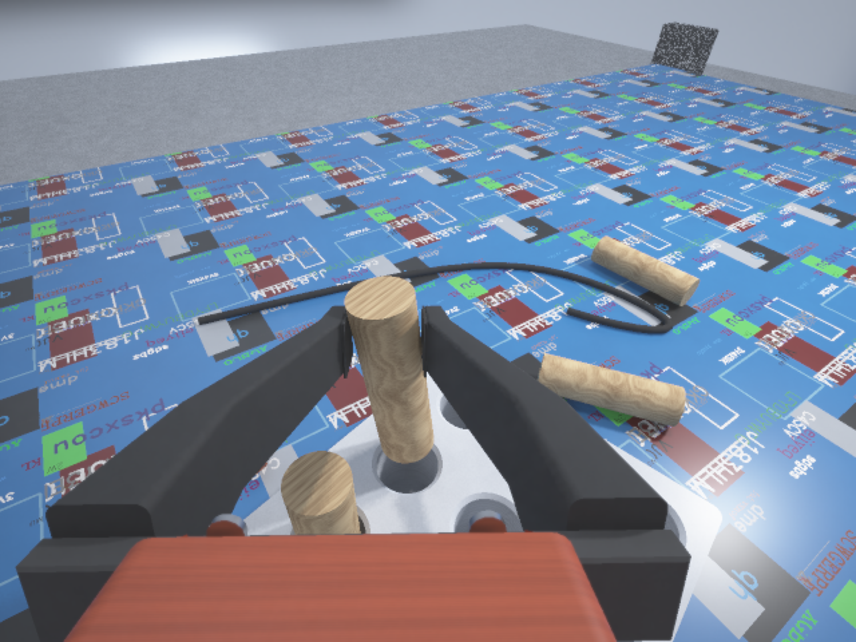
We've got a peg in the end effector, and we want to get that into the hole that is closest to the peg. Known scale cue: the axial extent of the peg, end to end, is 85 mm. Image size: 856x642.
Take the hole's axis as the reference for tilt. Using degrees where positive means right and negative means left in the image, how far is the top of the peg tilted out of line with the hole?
-6.9°

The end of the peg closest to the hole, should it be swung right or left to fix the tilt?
It should be swung left.

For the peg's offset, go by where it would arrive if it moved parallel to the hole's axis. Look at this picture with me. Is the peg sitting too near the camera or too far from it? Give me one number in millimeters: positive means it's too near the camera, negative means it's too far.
-5.2 mm

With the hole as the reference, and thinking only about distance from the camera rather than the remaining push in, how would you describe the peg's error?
Further from the camera than the target
